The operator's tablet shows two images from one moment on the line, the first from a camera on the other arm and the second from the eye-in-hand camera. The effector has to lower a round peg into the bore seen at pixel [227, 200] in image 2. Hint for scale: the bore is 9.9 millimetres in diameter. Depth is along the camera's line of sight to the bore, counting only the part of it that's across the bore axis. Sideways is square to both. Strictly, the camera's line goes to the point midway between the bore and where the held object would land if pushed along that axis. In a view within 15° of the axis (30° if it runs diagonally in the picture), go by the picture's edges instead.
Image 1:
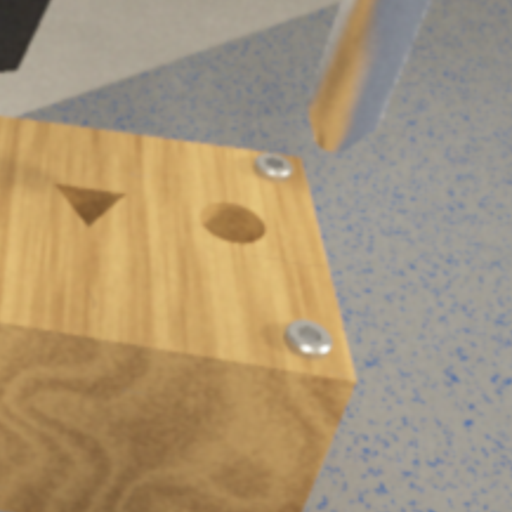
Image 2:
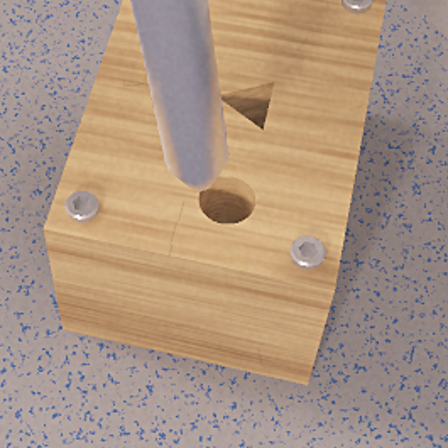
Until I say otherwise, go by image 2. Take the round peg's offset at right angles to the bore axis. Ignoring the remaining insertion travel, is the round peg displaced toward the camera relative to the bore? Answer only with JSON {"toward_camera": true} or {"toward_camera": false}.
{"toward_camera": true}
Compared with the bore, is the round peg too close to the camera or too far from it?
Too close
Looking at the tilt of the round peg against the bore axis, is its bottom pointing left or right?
Right
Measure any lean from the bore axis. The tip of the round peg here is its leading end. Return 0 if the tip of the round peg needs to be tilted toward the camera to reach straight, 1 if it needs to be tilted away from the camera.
1
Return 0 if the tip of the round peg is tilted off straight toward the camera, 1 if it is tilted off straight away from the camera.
0
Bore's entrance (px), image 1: (232, 222)
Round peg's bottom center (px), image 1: (331, 140)
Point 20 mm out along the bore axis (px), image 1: (262, 115)
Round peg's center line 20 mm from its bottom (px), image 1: (375, 26)
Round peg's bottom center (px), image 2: (200, 178)
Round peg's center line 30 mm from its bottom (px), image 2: (177, 45)
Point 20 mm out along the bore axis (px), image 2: (233, 132)
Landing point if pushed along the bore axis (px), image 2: (197, 240)
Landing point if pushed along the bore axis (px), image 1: (296, 245)
